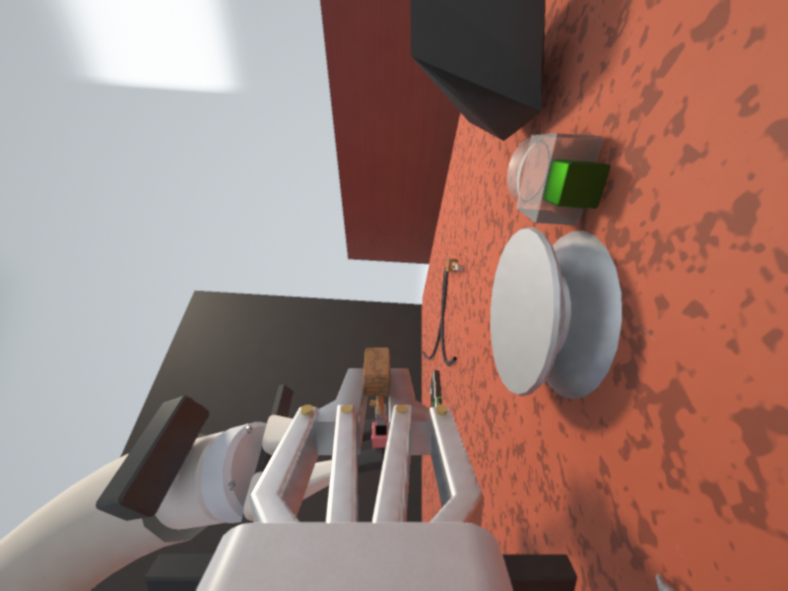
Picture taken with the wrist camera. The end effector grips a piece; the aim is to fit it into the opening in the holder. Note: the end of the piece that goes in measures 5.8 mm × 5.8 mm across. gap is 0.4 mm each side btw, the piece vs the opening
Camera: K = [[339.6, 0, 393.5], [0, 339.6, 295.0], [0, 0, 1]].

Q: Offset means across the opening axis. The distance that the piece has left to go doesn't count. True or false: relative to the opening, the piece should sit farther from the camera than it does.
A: False
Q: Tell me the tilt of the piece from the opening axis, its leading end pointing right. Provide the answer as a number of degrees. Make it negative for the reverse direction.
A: 0.9
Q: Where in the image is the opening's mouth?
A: [381, 430]
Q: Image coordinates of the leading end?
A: [381, 420]
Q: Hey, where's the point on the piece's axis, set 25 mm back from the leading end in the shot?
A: [379, 397]
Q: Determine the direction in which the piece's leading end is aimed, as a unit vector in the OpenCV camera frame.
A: [0.02, 0.71, 0.70]
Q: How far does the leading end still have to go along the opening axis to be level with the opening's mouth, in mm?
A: 3.8 mm
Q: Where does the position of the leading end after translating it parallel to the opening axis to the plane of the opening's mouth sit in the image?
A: [381, 423]
